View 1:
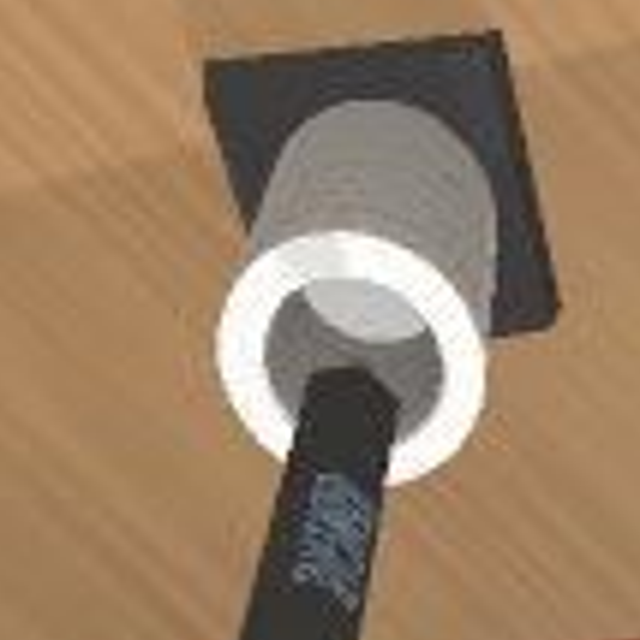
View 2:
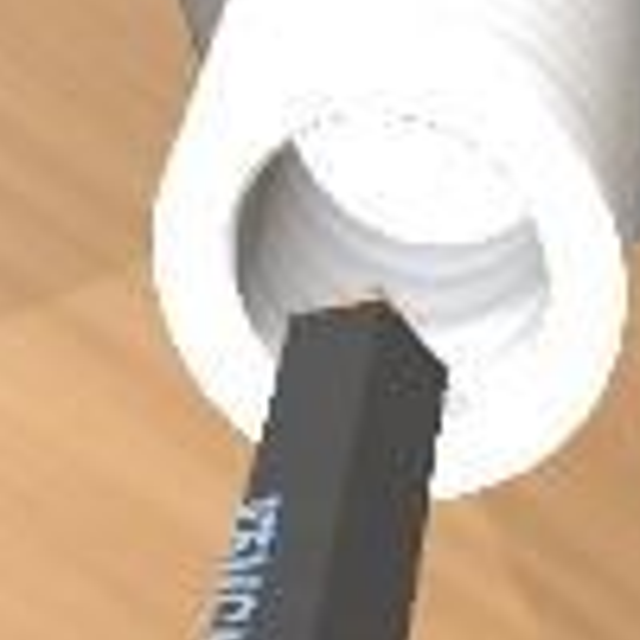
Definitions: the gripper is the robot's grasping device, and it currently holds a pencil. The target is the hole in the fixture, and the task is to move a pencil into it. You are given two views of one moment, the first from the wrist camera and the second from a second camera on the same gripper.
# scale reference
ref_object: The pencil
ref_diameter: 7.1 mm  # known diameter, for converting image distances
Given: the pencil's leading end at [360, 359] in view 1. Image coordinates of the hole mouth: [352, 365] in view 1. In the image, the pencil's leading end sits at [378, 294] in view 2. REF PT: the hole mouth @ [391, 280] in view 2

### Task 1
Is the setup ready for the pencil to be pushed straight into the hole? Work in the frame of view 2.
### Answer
Yes. It's lined up and straight, so push it straight in.
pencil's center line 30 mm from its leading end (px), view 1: [315, 563]
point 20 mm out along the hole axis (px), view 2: [346, 499]
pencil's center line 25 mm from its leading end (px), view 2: [321, 577]
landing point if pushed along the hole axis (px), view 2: [378, 292]
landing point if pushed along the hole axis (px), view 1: [360, 358]
